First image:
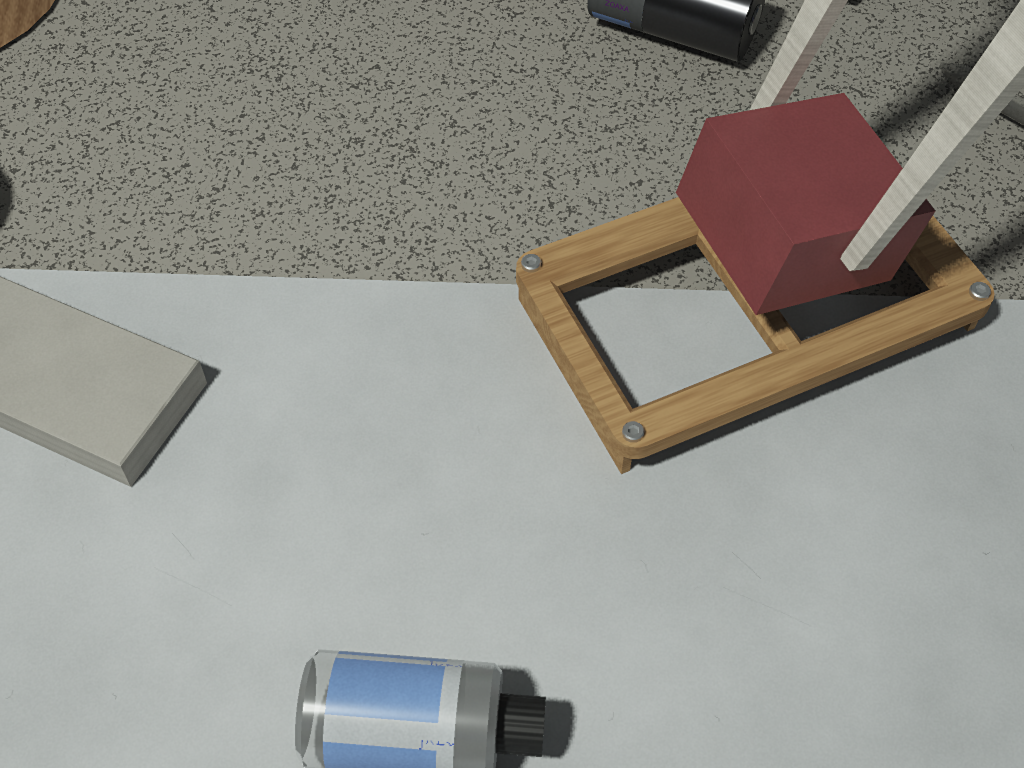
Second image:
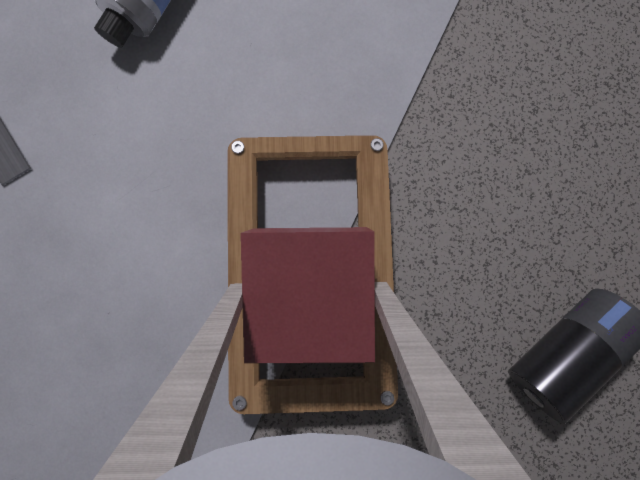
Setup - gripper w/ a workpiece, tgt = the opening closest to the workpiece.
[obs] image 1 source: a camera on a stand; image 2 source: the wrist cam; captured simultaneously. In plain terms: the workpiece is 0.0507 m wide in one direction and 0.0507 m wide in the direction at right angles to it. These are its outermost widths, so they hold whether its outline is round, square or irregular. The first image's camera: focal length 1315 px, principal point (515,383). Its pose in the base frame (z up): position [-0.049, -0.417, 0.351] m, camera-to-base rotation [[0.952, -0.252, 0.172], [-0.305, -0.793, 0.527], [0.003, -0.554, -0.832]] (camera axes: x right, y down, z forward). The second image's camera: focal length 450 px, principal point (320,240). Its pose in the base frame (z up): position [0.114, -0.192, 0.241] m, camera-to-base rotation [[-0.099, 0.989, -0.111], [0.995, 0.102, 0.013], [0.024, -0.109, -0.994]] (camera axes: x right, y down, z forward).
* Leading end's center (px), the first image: (782,236)
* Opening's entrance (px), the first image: (828,252)
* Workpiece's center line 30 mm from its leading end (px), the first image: (818,167)
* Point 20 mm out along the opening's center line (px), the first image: (840,211)
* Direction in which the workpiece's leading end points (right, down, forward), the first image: [-0.19, 0.58, 0.79]
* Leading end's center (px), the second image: (310,283)
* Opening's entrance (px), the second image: (310,326)
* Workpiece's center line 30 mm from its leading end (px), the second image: (308,297)
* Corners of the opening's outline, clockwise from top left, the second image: (256,274), (361,272), (365,379), (258,382)
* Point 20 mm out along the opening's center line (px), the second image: (310,330)
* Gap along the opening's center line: 17.5 mm
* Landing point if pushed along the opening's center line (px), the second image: (310,284)
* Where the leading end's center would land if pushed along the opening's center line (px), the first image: (773,271)

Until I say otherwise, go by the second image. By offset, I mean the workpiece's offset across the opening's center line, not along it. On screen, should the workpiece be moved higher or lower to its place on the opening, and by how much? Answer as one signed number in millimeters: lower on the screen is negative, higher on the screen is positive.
-20.5 mm

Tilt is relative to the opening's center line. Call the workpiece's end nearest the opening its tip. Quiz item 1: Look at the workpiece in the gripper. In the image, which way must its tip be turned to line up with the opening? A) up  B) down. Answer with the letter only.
B

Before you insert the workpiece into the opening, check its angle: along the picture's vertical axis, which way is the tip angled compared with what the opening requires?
Up

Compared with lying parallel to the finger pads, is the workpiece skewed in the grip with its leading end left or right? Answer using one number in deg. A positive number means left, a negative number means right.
-2

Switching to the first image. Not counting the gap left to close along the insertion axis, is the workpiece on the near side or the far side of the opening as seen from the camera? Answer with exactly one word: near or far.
near

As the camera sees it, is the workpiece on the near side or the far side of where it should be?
the near side
